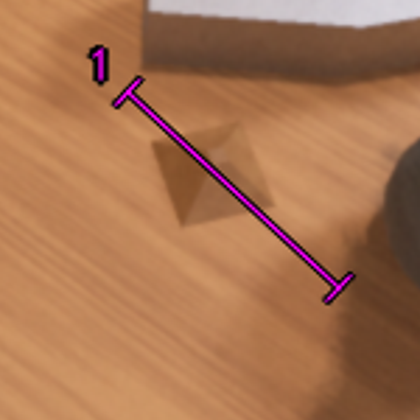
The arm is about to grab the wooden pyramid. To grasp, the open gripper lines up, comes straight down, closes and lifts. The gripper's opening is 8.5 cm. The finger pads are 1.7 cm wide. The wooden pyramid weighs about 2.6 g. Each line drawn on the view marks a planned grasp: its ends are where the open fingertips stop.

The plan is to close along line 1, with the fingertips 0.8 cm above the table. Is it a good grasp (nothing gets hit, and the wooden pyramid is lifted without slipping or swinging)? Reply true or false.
false
